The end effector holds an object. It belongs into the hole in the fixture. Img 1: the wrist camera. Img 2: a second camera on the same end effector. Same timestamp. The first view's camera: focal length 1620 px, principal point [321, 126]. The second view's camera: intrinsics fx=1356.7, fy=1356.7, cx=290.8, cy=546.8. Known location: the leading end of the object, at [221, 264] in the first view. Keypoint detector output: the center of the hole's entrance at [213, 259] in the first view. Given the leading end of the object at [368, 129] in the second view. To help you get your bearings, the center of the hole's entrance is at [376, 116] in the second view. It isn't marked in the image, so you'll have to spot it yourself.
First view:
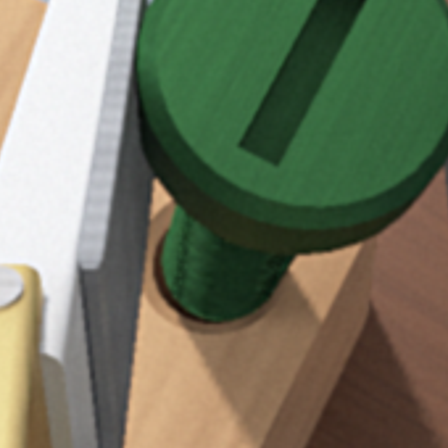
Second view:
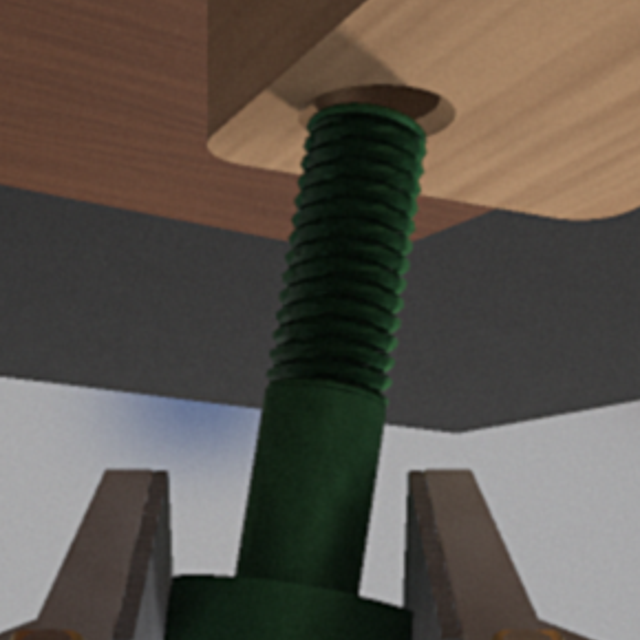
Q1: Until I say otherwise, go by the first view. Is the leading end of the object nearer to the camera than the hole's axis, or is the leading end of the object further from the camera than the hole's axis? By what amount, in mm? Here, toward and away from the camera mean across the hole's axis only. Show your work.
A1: The first view: tip at [221, 264], hole at [213, 259]
The second view: tip at [368, 129], hole at [376, 116]
Let g be the gap along the axis, d the offset away from the first view's camera, and s the offset to the right in the first view
s ≈ 1.0 mm
In the first view it looks -0.7 mm out along the axis: 0.33 g + 0.94 d - 0.01 s = -0.7
In the second view it looks 1.5 mm out along the axis: 0.93 g + 0.37 d + 0.03 s = 1.5
Solving: g = 2.2 mm, d = -1.5 mm
=> nearer, 1.5 mm

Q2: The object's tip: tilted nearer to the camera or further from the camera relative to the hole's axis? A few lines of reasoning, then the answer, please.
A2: Tip at [221, 264]
50 mm back along its center line: [275, 139]
If it were straight, that would be at [199, 106]
The difference has a component of 41.1 px nearer to the camera
At about 8.99 px/mm, that's 41.1 / 8.99 = 4.6 mm
Its back end leans asin(4.6 / 50) = 5° that way, so its tip points further from the camera
=> further

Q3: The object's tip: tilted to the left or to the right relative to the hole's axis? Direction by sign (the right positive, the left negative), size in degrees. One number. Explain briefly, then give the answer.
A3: Tip at [221, 264]
50 mm back along its center line: [275, 139]
If it were straight, that would be at [199, 106]
The difference has a component of 69.7 px to the right
At about 9.83 px/mm, that's 69.7 / 9.83 = 7.1 mm
Its back end leans asin(7.1 / 50) = 8° that way, so its tip points to the left
=> -8
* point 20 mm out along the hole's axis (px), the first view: [205, 205]
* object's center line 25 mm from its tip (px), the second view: [339, 314]
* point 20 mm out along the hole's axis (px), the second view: [377, 268]
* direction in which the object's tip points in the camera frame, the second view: [0.15, -0.98, 0.14]
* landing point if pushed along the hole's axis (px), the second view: [368, 112]
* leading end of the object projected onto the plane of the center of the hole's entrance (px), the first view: [222, 269]
